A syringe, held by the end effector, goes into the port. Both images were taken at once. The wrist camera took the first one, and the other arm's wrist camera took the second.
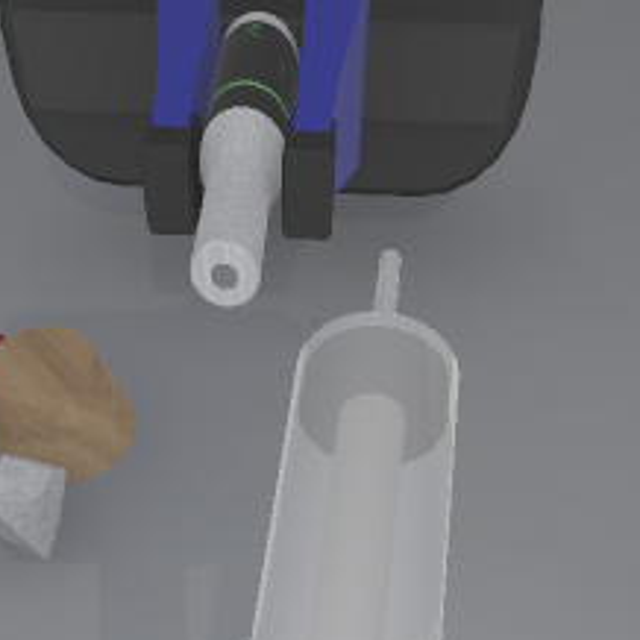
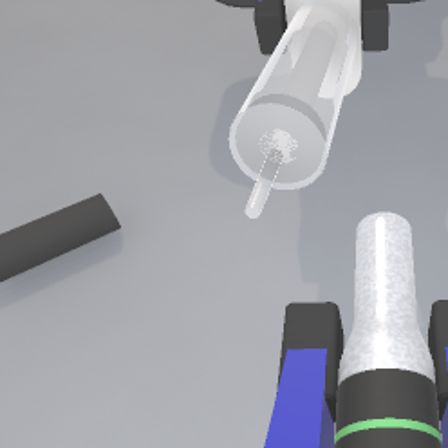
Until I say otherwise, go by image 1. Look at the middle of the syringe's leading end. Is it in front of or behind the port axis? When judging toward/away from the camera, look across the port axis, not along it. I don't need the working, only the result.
in front

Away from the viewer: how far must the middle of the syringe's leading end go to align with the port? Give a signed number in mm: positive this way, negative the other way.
6.7

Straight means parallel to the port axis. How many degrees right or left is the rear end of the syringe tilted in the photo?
3° left.

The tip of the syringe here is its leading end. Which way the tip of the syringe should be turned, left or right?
It should be turned to the left.

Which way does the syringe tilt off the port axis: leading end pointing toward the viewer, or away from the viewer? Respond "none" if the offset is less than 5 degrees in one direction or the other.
toward
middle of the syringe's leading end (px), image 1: [390, 257]
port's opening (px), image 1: [224, 276]
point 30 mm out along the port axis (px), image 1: [203, 406]
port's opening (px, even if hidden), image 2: [383, 230]
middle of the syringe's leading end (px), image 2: [252, 213]
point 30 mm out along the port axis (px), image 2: [382, 141]
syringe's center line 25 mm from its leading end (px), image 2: [278, 148]
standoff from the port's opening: 0.9 mm
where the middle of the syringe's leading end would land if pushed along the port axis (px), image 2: [251, 216]
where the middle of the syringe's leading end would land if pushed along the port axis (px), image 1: [390, 254]
